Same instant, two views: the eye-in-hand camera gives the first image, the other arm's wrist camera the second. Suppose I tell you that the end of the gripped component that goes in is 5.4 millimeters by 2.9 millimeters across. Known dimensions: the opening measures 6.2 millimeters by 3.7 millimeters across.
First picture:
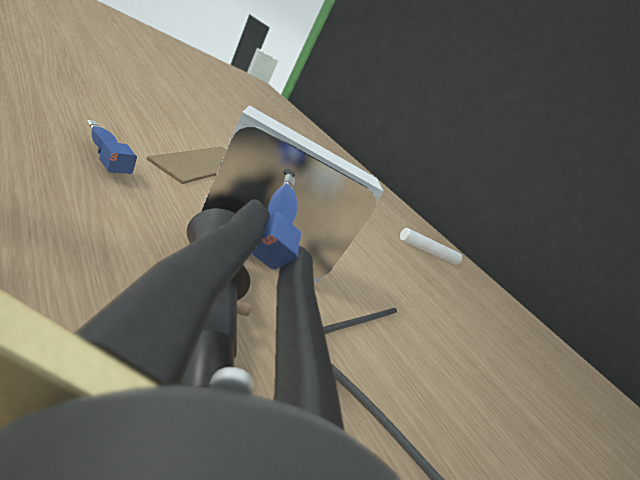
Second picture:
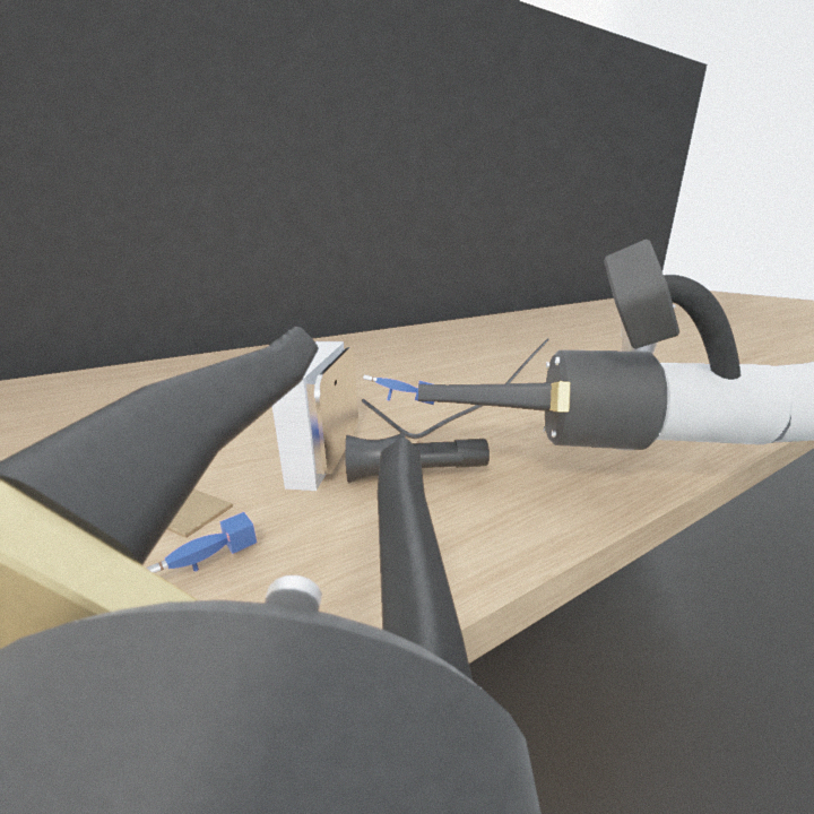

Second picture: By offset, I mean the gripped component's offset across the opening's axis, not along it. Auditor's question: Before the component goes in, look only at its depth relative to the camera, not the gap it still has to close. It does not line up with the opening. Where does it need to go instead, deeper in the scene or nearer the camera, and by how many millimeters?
Deeper in the scene, 2.4 mm
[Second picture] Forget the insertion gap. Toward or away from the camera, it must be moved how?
Away from the camera
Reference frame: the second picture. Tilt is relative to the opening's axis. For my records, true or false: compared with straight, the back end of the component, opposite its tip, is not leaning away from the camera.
False
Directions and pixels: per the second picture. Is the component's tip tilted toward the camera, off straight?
Yes.
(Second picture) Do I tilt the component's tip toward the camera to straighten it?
No.
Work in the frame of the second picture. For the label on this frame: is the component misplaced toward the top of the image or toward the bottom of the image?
Top
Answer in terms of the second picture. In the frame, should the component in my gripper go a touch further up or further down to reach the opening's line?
down
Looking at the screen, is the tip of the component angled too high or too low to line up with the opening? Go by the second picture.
Too high
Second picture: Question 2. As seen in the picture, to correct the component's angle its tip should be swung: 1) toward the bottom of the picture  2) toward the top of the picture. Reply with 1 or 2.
1
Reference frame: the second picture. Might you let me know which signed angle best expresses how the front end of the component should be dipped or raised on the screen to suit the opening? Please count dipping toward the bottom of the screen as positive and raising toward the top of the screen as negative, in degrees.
+13°
